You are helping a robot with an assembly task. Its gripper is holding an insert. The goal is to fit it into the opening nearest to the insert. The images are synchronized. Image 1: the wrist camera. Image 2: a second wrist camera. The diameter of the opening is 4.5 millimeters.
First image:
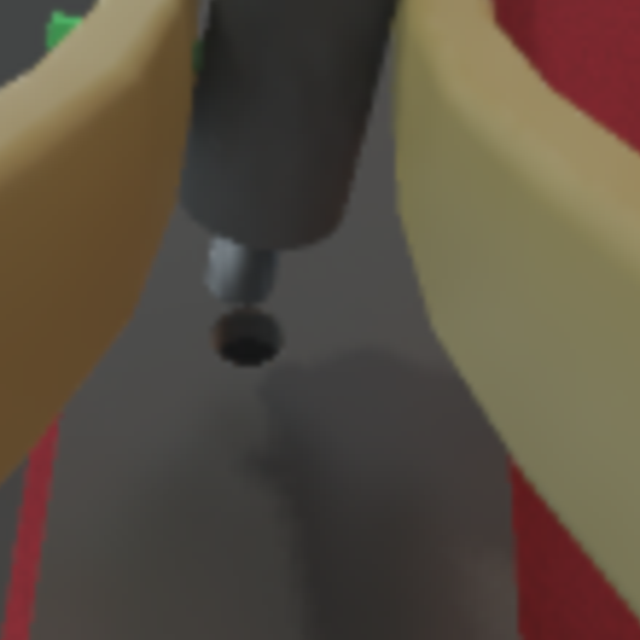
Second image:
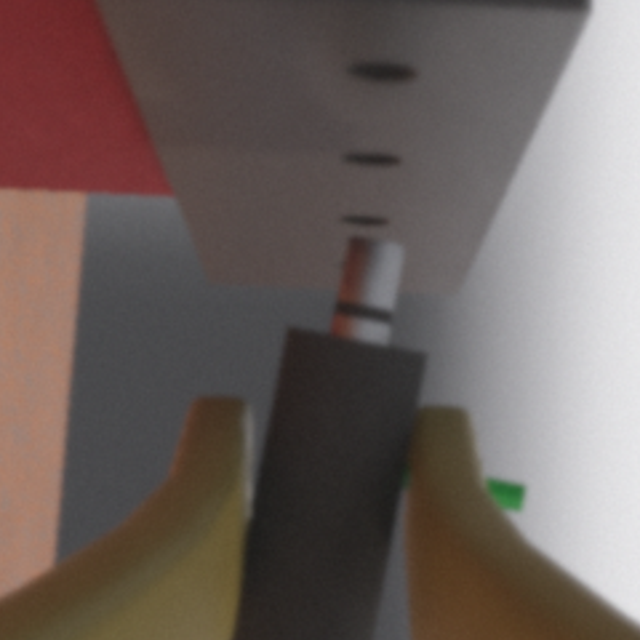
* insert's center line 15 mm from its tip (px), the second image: (337, 443)
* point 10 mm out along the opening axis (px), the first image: (252, 226)

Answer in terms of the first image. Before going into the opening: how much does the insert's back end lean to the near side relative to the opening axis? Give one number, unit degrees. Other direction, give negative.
-7

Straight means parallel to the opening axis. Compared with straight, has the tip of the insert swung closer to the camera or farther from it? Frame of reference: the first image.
closer
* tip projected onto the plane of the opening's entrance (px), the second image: (380, 156)
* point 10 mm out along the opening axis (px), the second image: (365, 291)
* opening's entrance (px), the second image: (370, 160)
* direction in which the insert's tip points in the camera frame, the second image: [0.19, -0.97, 0.11]

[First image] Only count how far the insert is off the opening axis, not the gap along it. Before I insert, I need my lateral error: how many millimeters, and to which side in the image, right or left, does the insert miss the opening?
0.7 mm, left

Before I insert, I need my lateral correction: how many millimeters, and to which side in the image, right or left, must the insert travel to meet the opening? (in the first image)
0.7 mm, right

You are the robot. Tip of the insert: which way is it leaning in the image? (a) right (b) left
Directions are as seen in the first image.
b
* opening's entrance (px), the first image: (248, 336)
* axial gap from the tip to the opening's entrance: 6.4 mm
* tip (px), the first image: (239, 283)
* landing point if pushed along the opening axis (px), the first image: (236, 353)
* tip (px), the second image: (377, 241)
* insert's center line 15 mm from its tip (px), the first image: (284, 88)
